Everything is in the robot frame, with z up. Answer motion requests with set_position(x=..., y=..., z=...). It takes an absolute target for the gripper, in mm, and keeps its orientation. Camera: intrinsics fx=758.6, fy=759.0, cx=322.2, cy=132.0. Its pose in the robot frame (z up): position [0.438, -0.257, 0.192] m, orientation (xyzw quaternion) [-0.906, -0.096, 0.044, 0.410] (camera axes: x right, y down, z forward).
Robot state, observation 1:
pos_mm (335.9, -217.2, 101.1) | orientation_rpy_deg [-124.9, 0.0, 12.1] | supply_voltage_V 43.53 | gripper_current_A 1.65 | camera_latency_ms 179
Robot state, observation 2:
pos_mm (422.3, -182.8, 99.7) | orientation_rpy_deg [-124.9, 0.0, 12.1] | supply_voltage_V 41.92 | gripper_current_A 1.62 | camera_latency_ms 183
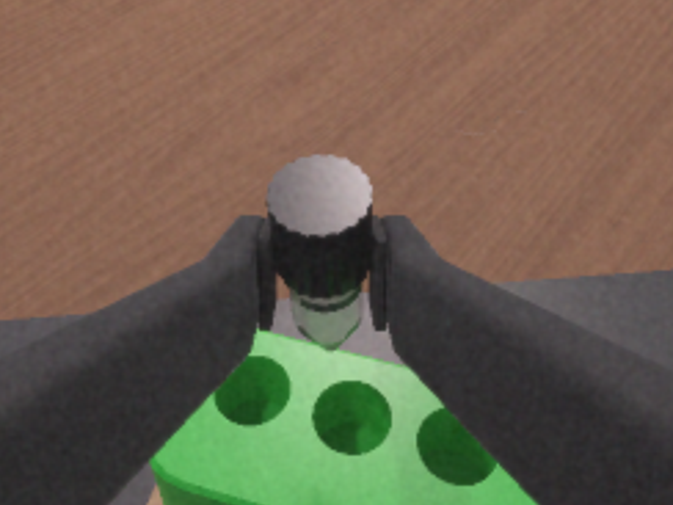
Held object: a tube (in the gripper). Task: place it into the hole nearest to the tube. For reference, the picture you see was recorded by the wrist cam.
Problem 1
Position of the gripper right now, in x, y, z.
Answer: (422.3, -182.8, 99.7)
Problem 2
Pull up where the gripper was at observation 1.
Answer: (335.9, -217.2, 101.1)
